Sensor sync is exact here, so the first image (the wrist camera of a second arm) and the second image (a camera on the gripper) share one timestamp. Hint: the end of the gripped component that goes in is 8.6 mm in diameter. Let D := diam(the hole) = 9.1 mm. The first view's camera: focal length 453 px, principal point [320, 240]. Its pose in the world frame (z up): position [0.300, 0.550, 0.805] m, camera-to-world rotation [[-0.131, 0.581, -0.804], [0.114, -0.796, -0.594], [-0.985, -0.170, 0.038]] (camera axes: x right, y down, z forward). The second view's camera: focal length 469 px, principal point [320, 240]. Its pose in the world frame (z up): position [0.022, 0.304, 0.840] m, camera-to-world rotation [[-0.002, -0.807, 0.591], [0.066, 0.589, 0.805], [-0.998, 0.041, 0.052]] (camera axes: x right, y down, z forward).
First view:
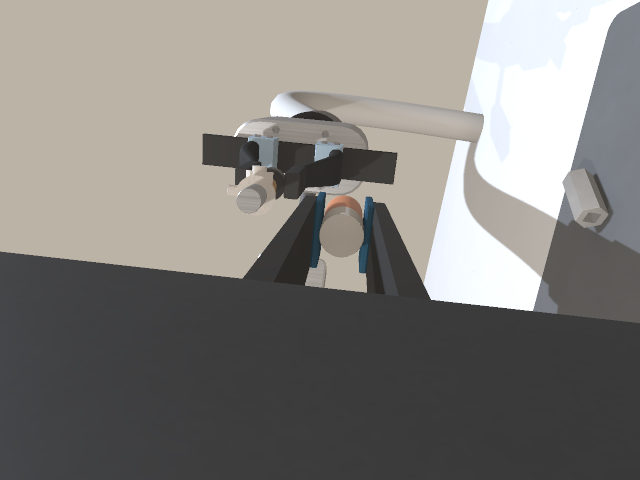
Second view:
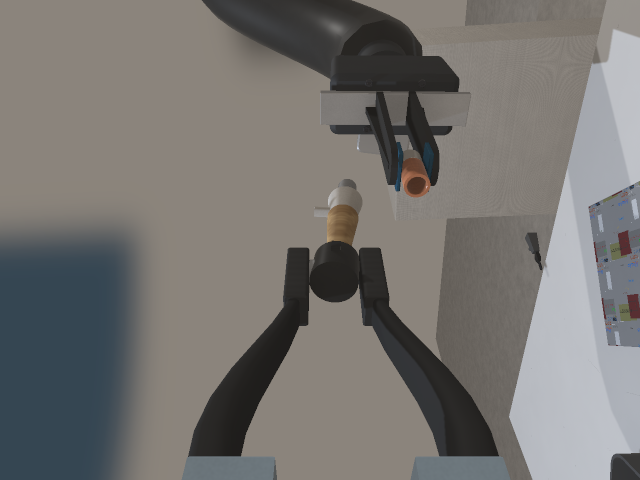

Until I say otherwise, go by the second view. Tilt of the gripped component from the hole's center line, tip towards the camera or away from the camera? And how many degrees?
5° away
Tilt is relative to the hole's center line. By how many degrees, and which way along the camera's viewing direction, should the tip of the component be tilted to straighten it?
5° toward the camera
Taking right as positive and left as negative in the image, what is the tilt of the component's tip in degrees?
3°
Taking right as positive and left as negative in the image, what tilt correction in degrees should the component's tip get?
-3°
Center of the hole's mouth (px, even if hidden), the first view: [343, 213]
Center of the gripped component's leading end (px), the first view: [248, 200]
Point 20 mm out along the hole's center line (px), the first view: [345, 202]
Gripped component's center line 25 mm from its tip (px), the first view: [258, 193]
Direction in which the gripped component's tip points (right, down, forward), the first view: [0.01, 0.20, -0.98]
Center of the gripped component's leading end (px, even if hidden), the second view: [347, 187]
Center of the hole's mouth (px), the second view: [417, 185]
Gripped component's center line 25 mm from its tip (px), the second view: [344, 209]
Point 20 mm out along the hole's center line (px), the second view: [423, 206]
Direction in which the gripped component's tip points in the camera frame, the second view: [0.11, -0.48, 0.87]
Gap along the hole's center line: 1 mm
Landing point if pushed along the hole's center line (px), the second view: [347, 186]
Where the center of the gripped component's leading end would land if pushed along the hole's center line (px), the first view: [248, 201]
